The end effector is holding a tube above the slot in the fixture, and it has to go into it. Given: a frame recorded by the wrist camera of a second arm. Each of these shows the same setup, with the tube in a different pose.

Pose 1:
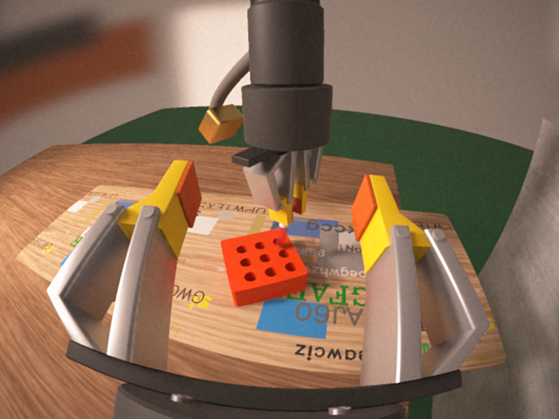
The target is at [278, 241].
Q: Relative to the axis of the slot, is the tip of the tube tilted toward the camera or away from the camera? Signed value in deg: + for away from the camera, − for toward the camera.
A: -15.7
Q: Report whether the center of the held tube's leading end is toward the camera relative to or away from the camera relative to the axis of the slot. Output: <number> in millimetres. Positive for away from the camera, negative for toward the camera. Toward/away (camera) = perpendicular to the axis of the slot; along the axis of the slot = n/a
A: -10.1
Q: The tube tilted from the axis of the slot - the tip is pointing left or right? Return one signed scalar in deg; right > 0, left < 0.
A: -11.3
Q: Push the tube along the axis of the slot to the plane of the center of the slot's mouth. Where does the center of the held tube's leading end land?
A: [280, 247]

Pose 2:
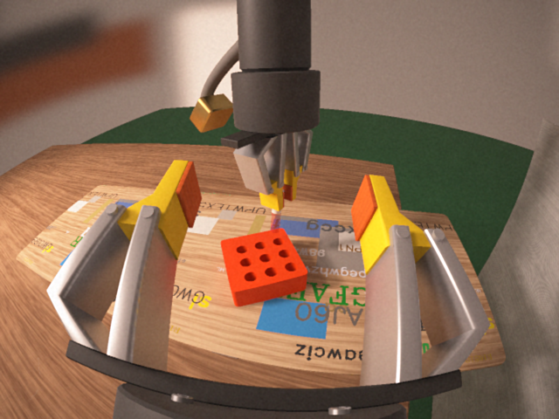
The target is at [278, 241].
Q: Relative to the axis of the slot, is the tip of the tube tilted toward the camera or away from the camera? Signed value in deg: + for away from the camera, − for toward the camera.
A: -7.7
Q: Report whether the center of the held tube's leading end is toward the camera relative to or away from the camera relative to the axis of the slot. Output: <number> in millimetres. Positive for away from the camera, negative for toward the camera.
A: 2.4
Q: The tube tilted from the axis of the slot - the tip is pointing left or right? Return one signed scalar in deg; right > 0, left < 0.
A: -6.0
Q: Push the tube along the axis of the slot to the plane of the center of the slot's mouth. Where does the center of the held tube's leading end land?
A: [275, 240]
